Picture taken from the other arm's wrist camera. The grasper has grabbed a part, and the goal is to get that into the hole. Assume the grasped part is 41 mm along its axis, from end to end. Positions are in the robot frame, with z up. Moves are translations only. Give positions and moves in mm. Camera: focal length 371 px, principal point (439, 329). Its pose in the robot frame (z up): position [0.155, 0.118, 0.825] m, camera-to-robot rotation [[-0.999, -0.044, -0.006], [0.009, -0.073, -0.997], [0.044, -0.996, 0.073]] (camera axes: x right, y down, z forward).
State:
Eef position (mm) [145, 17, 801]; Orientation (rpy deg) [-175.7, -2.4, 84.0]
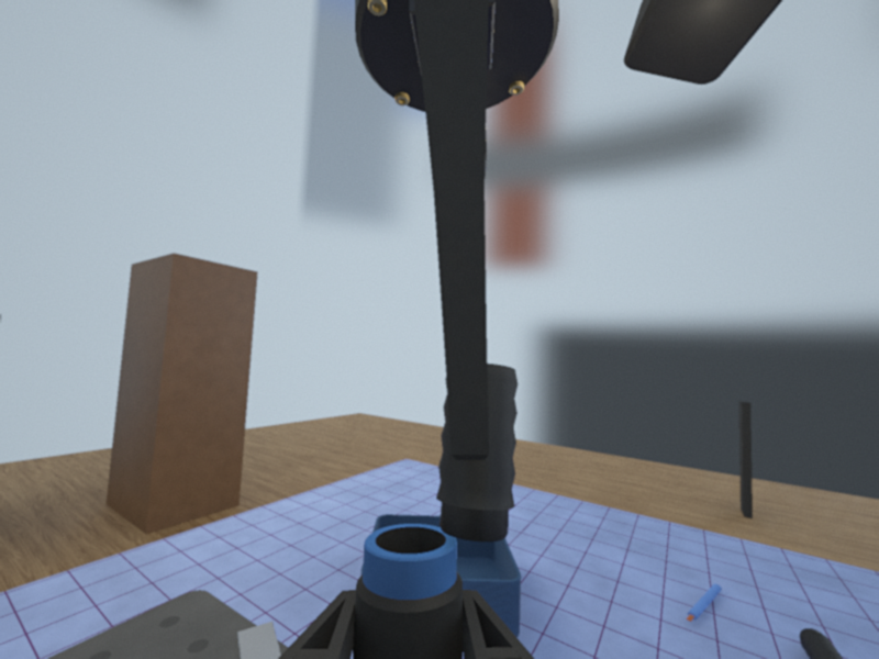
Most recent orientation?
[-175.7, -2.4, 84.0]
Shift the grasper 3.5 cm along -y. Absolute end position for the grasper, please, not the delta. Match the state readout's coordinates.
[145, -18, 801]
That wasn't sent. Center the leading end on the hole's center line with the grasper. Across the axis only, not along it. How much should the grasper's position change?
[16, -1, -1]
